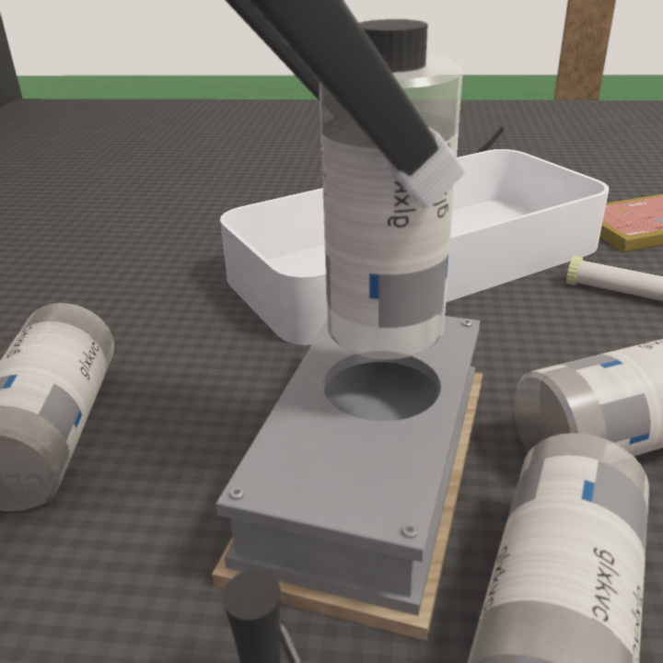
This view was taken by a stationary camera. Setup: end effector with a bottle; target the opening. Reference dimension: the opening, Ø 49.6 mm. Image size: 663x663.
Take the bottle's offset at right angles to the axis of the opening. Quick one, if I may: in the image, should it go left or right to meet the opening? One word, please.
left
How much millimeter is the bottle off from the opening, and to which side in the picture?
1.0 mm to the right
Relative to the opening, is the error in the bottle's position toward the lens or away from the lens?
Toward the lens
